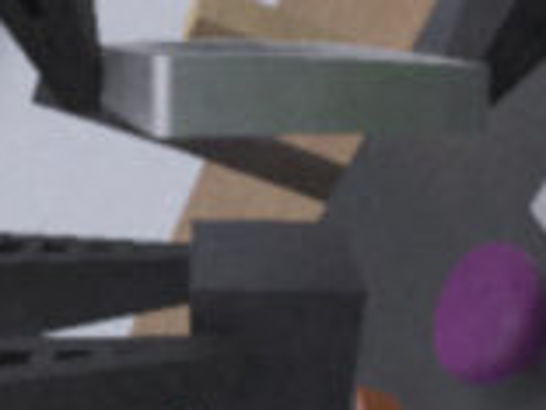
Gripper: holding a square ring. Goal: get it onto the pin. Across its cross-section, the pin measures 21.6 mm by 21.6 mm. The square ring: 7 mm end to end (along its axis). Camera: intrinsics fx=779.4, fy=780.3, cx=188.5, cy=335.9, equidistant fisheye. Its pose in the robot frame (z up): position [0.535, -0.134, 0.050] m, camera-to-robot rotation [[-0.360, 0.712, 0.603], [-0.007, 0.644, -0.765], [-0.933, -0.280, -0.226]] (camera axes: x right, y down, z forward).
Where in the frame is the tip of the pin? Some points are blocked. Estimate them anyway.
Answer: x=272, y=251
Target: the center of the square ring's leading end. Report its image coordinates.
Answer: x=270, y=110
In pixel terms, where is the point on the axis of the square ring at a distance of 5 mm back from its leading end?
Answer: x=271, y=67
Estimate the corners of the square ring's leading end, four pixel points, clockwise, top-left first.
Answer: x=90, y=98, x=340, y=94, x=491, y=136, x=155, y=140
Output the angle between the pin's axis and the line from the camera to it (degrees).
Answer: 65 degrees
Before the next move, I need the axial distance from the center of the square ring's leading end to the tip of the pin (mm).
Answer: 20.5 mm
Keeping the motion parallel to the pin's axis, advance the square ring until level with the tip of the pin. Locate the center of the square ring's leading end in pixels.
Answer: x=262, y=268
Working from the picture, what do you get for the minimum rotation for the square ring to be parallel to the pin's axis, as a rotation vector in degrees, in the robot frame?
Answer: [-3, 0, -8]
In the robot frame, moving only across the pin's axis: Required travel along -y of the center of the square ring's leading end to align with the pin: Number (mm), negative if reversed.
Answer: 4.9
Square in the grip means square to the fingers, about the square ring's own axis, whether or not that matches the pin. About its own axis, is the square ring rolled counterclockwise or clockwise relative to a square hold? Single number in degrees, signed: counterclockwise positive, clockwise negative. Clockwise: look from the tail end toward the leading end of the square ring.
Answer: 17
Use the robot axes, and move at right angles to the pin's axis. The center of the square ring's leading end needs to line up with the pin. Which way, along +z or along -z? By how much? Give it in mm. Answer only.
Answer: -z, 1.9 mm
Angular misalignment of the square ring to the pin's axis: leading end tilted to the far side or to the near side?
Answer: near side
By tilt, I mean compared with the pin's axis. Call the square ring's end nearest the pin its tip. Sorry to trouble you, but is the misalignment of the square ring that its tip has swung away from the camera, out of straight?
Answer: No
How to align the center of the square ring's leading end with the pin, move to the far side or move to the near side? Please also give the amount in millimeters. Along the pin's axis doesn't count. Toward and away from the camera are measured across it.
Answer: far side, 5.1 mm
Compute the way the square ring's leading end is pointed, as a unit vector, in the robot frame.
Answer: [0.90, 0.28, -0.34]
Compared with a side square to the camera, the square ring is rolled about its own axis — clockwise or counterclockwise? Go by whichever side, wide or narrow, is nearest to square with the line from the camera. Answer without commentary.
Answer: counterclockwise
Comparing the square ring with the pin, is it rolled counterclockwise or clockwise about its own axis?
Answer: counterclockwise
